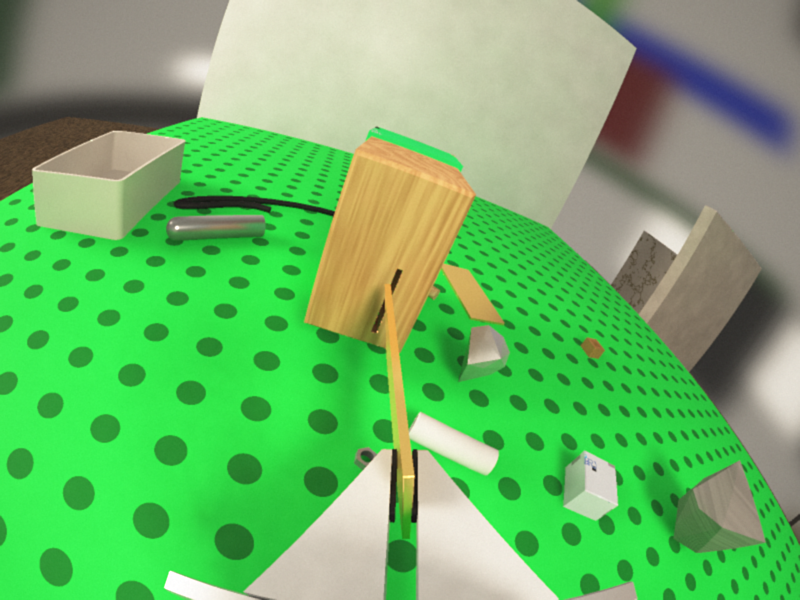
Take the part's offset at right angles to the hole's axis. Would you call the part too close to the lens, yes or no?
No
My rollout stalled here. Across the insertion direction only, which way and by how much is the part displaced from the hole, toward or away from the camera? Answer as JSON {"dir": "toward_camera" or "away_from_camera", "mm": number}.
{"dir": "away_from_camera", "mm": 2.8}
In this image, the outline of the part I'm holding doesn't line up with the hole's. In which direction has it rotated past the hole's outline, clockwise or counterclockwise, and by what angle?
Counterclockwise, 20°.
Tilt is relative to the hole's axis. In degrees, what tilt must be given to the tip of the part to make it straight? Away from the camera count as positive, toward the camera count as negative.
-3°
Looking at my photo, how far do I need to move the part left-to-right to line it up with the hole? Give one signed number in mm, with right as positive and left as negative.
-1.9 mm
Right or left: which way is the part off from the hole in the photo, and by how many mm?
Right, 1.9 mm
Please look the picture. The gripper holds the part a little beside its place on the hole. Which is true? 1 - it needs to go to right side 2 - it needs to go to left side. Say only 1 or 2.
2
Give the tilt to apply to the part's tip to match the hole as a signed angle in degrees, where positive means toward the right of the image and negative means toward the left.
+6°
